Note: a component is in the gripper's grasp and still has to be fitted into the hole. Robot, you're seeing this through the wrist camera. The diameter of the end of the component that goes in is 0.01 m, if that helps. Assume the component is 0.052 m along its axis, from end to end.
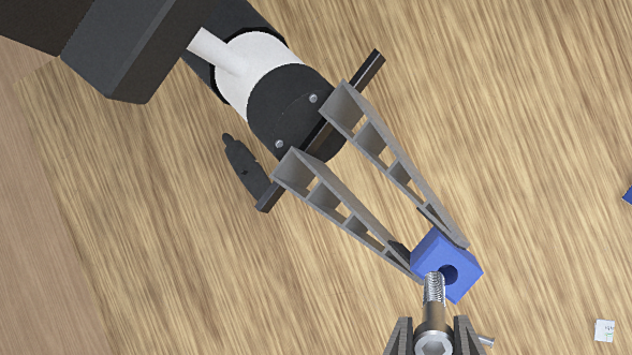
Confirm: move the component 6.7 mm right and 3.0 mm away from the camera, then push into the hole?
Not yet. Swing the component's back end 5° right and 10° toward the camera, pivoting on its tip. Then make that move, and slide it straight in.
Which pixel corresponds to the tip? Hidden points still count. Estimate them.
(434, 279)
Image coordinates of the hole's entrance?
(447, 274)
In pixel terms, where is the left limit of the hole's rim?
(436, 277)
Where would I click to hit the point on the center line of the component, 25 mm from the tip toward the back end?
(434, 308)
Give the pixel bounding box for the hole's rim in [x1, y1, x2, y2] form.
[436, 264, 458, 285]
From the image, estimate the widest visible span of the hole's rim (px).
22
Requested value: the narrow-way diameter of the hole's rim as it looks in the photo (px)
21
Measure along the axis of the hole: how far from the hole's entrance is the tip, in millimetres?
11.7 mm
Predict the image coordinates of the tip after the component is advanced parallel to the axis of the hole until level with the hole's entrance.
(433, 272)
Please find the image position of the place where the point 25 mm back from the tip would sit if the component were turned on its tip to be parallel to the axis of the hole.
(437, 298)
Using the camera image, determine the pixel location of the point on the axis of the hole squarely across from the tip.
(449, 282)
